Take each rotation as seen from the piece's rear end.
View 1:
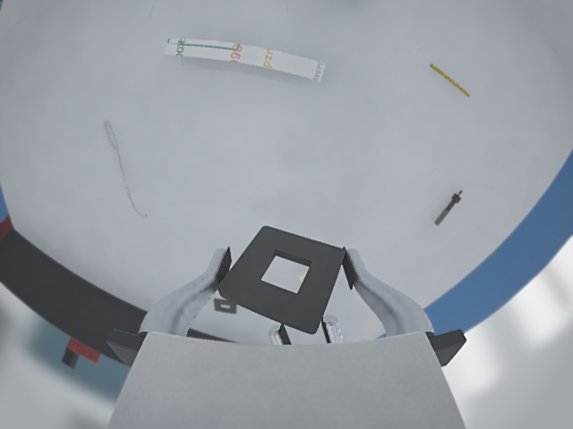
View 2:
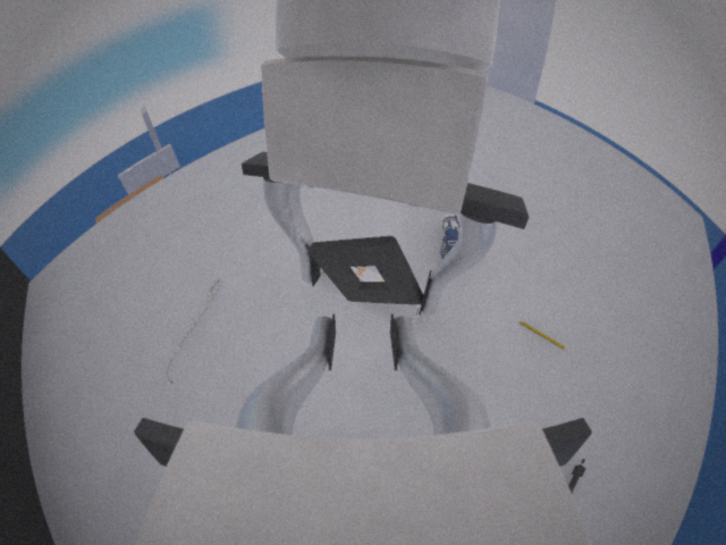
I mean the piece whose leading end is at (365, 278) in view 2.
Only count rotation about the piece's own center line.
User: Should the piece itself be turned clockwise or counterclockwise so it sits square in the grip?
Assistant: counterclockwise
